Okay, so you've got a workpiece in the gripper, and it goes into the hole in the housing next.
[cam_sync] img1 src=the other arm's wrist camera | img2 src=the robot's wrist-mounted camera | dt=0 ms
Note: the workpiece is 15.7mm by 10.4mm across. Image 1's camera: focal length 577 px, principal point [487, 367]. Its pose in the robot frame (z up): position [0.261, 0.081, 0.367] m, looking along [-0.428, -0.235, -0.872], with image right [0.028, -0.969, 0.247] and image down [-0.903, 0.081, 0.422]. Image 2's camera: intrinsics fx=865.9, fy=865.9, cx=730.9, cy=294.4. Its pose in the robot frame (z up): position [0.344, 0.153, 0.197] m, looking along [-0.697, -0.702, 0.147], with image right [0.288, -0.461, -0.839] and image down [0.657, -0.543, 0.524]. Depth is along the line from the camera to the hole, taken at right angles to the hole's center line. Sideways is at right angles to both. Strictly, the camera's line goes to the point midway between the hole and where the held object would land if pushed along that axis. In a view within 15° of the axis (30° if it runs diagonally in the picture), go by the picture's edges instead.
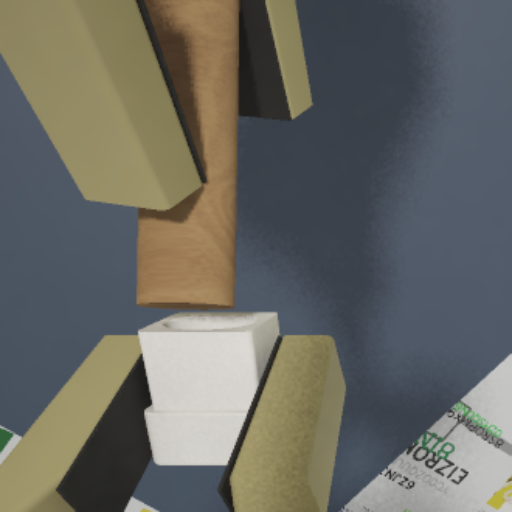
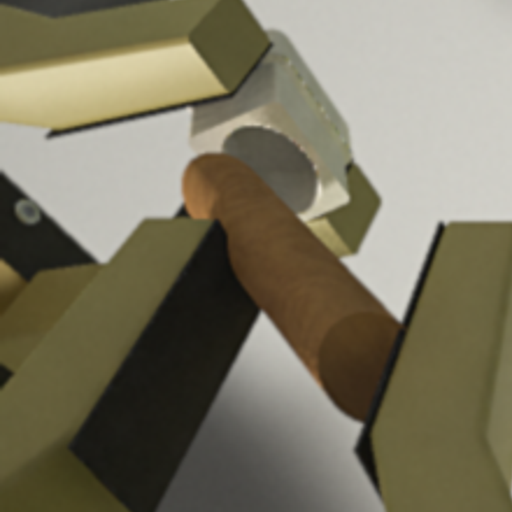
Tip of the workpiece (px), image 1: [186, 306]
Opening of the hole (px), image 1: [211, 321]
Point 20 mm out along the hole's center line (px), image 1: [192, 203]
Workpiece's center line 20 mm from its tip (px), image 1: [188, 184]
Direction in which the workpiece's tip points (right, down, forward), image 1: [-0.01, 1.00, -0.01]
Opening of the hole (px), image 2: [273, 172]
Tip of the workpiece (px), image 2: [229, 201]
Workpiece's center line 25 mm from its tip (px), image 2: [289, 270]
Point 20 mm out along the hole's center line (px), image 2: [274, 246]
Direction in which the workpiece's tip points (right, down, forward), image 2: [-0.66, -0.42, 0.62]
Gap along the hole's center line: 4.1 mm
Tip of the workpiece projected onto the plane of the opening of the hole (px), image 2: [230, 186]
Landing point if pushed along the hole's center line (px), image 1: [190, 330]

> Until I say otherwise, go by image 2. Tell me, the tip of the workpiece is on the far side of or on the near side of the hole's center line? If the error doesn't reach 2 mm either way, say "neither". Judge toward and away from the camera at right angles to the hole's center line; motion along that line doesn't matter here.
Far side

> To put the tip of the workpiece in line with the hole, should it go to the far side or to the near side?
Near side

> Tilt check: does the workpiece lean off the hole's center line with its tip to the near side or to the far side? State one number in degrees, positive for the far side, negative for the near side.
11

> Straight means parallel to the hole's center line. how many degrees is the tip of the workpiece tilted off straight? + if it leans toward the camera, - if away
-11°

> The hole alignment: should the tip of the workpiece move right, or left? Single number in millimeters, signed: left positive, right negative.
-5.5

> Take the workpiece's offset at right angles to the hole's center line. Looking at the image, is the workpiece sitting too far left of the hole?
Yes

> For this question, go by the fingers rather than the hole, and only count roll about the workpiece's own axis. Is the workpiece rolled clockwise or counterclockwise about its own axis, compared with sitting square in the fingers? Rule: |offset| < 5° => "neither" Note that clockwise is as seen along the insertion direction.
Counterclockwise

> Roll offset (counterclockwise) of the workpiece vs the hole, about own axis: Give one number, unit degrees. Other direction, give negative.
-6

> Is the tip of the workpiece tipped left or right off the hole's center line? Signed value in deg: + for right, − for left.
-16

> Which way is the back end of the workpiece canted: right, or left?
It's canted right.
